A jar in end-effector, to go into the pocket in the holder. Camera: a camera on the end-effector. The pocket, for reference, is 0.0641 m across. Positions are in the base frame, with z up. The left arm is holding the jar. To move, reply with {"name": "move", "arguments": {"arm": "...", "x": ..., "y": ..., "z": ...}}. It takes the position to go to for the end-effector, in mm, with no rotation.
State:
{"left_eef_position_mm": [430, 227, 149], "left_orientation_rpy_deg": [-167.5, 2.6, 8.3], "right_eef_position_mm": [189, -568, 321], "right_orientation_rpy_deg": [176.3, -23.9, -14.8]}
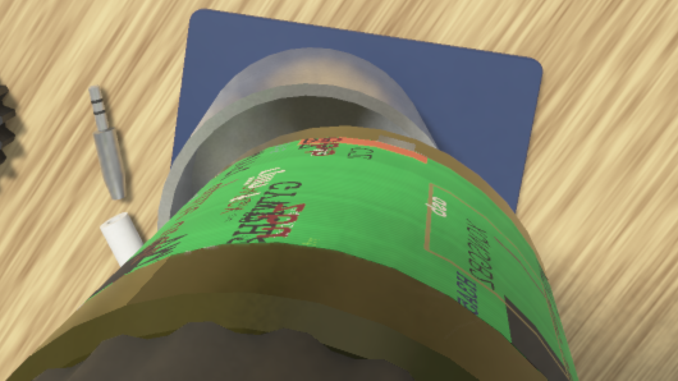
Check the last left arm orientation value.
[-167.5, 2.6, 8.3]
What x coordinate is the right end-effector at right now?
189
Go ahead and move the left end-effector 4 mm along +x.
{"name": "move", "arguments": {"arm": "left", "x": 434, "y": 227, "z": 149}}
